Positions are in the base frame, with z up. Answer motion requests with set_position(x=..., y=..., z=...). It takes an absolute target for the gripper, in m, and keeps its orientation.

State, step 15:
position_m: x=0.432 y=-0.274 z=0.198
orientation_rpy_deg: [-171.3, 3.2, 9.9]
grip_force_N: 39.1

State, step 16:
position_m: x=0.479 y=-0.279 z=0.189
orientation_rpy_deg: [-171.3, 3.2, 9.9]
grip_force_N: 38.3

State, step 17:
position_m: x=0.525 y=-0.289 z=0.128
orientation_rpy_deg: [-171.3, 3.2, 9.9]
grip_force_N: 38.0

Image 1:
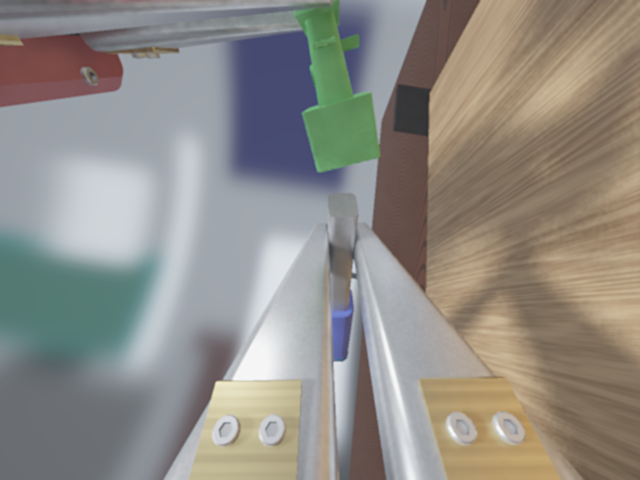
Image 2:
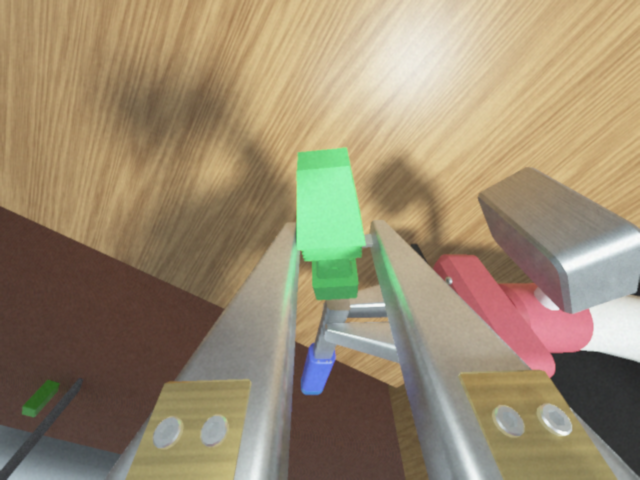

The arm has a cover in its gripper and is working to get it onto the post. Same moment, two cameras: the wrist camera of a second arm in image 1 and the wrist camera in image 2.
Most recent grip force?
38.0 N

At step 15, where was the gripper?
x=0.432 y=-0.274 z=0.198
